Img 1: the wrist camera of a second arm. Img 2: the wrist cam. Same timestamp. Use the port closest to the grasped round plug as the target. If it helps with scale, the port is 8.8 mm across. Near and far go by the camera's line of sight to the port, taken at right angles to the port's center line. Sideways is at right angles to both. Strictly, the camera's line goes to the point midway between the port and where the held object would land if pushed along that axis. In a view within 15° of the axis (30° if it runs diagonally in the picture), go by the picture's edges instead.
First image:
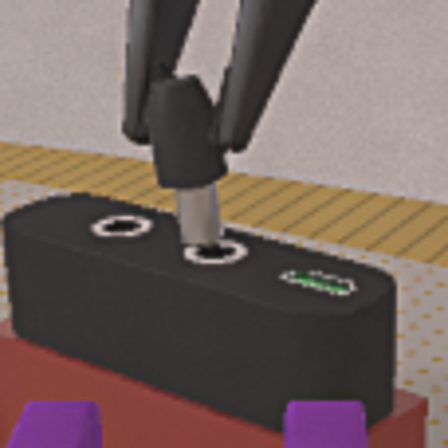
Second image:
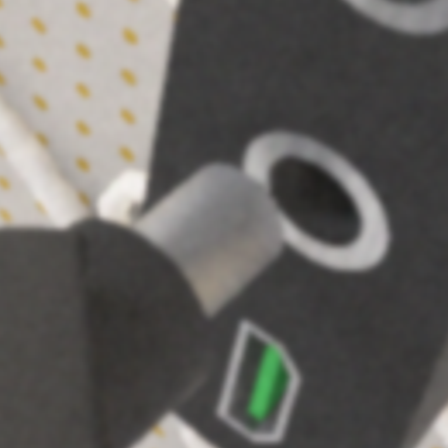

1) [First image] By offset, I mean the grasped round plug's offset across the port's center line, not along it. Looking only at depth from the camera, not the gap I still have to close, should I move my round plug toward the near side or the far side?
Toward the far side.
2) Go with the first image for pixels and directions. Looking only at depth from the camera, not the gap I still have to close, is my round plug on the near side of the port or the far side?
It's on the near side.
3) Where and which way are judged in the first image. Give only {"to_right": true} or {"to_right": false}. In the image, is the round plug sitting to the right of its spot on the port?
{"to_right": false}
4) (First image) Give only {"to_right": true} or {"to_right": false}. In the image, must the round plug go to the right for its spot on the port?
{"to_right": true}
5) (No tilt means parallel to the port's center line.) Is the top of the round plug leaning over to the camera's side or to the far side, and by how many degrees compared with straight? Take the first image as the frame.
To the far side, 3 degrees.
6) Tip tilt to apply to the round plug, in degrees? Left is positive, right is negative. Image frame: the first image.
+7°
